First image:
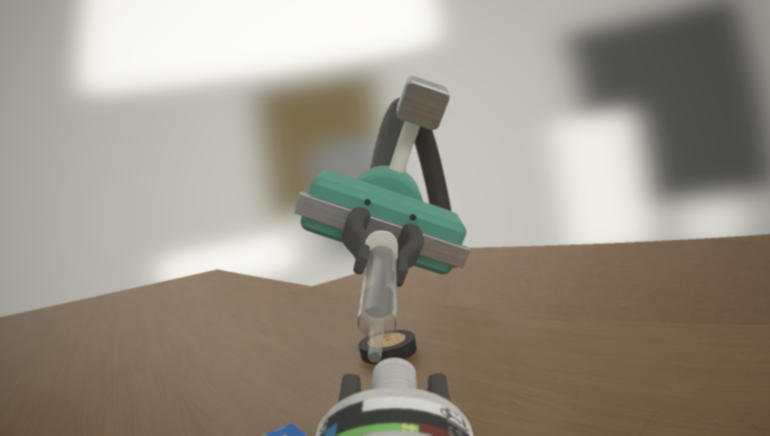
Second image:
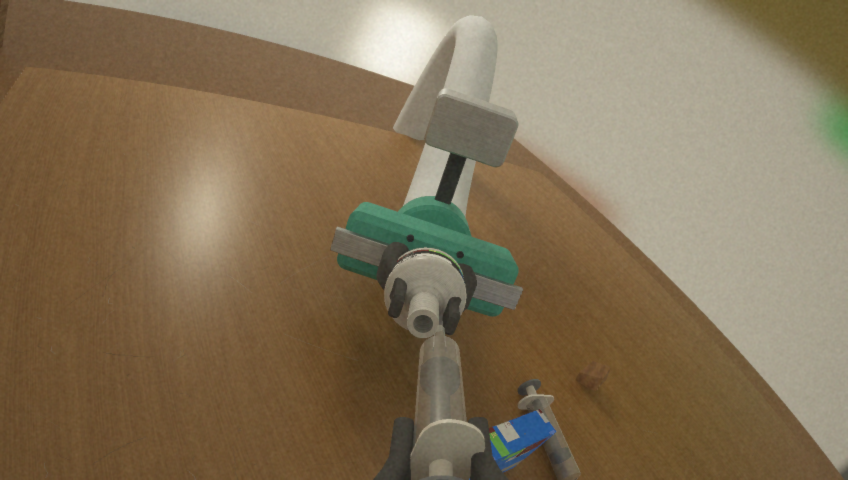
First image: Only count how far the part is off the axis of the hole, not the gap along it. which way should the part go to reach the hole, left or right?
right
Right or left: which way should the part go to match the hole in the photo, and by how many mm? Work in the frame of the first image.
Right, 7 mm
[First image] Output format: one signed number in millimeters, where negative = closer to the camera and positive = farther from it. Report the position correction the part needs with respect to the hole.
3
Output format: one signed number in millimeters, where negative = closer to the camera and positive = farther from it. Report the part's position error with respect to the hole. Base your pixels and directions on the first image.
-3
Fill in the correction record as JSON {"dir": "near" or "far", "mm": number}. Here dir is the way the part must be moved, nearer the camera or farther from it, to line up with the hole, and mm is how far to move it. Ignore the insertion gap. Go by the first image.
{"dir": "far", "mm": 3}
